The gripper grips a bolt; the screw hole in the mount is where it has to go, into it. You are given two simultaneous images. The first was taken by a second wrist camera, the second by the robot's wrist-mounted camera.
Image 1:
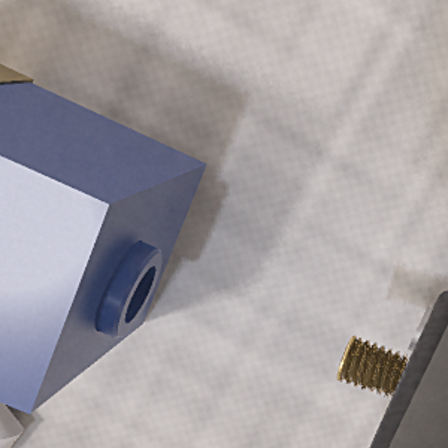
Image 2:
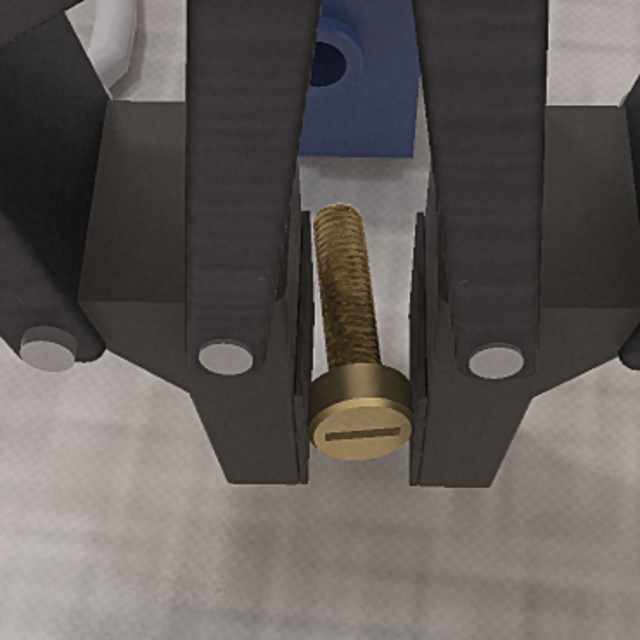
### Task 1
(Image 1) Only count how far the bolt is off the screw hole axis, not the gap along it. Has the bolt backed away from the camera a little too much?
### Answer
No

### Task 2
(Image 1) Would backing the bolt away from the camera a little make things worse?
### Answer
No

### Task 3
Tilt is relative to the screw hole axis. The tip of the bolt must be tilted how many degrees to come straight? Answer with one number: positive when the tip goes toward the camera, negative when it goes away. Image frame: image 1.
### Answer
+6.8°

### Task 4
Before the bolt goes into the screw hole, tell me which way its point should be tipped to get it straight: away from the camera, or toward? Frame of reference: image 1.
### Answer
Toward

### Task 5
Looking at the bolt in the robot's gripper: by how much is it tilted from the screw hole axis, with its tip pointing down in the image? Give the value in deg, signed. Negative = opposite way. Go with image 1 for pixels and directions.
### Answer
4.3

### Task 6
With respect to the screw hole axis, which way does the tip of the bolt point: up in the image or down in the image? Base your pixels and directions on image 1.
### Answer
Down

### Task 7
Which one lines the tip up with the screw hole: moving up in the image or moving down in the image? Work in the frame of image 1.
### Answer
Down
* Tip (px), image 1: (344, 357)
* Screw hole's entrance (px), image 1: (140, 294)
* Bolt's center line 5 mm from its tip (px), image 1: (384, 371)
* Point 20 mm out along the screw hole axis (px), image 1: (302, 364)
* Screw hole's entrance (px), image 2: (317, 64)
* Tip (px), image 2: (337, 220)
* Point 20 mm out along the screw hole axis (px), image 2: (312, 193)
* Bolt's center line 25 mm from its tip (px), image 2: (358, 398)
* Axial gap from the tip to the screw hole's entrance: 24.2 mm
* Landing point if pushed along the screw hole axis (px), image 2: (342, 62)
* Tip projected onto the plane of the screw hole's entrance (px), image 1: (148, 271)

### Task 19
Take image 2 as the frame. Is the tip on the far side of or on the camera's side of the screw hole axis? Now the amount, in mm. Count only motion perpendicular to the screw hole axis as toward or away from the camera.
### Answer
Camera's side, 0.5 mm
